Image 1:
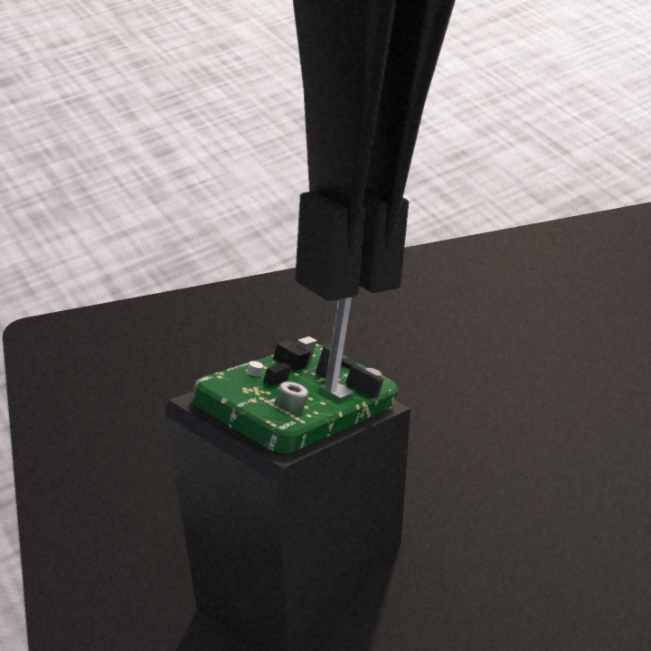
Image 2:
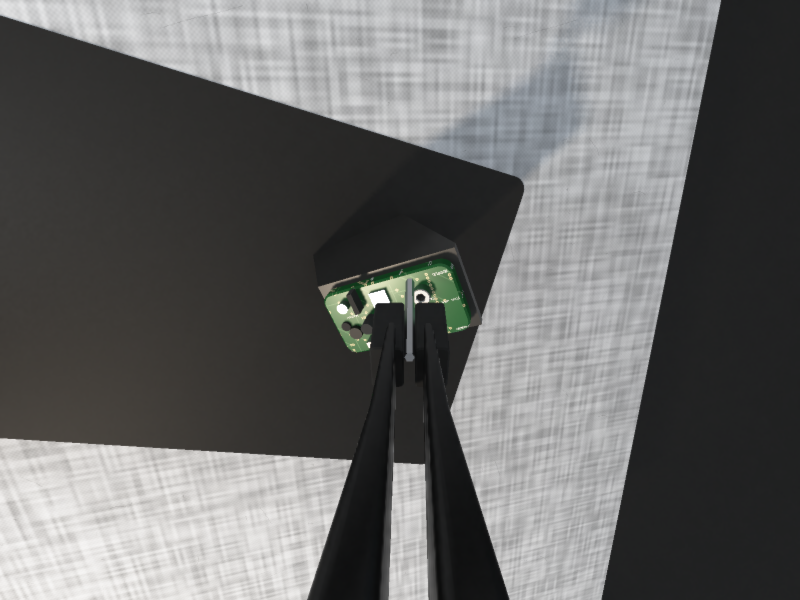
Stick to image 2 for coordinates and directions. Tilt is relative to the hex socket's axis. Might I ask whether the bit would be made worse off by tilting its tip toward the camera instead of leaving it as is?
No
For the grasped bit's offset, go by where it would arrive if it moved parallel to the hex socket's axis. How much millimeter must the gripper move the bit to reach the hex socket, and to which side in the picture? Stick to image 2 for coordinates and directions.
6.7 mm to the right
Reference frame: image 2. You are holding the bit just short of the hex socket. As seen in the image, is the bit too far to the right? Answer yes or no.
No
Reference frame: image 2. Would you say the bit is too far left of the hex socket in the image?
Yes
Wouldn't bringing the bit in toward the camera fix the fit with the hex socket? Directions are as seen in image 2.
No
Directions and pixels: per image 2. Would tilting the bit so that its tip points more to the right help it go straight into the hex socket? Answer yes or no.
yes
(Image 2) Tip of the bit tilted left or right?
Left
